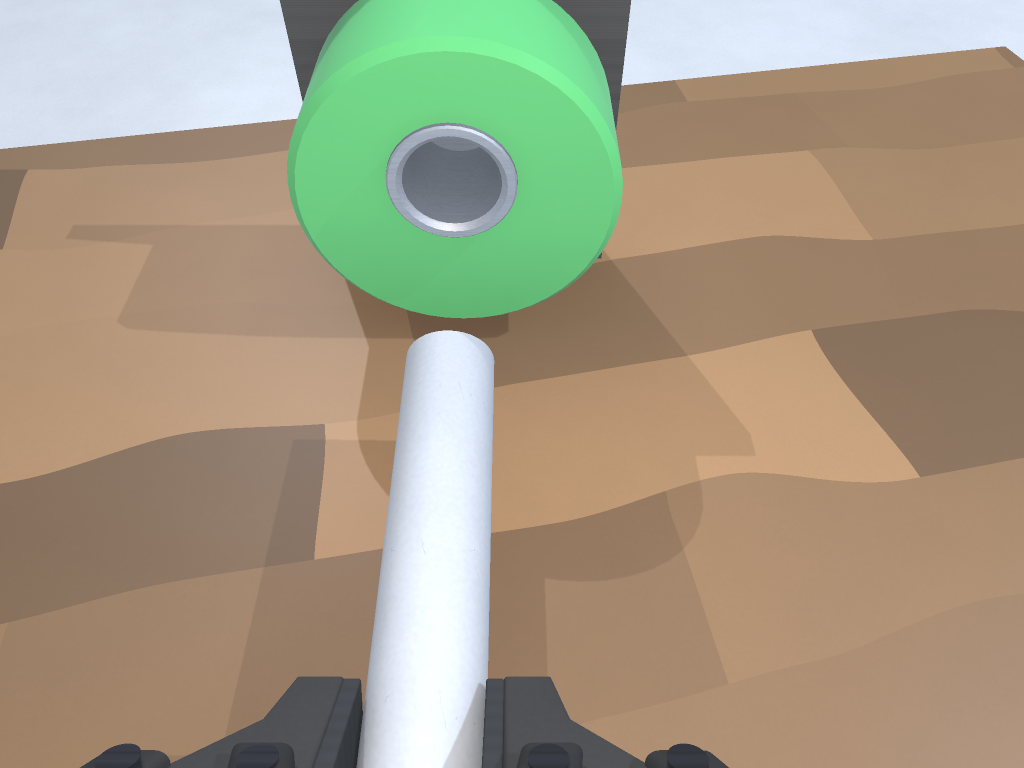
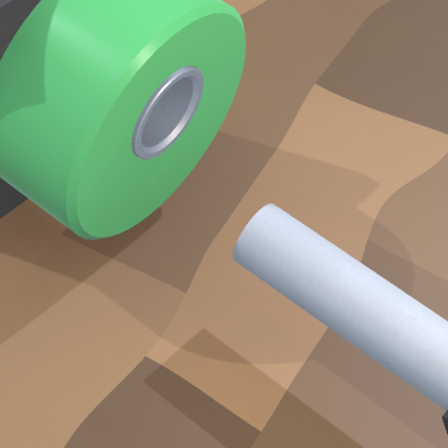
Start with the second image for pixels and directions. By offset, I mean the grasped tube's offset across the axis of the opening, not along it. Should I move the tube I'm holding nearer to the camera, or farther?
I should move it nearer.

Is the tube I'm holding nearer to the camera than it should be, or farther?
It's farther than it should be.

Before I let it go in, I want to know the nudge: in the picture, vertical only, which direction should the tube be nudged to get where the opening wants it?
Up
